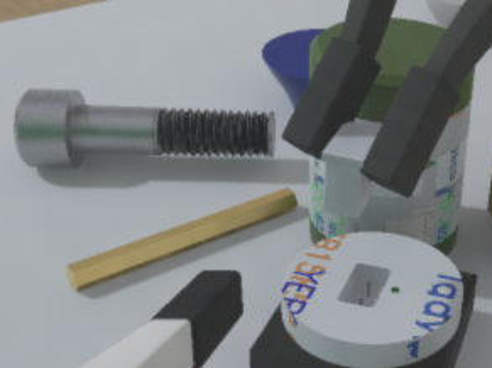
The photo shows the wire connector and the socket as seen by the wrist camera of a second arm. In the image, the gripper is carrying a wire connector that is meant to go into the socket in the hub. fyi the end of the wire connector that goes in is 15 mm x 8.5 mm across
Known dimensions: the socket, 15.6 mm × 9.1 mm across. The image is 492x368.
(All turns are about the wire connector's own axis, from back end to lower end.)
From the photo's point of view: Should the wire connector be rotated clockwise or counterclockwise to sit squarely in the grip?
Clockwise
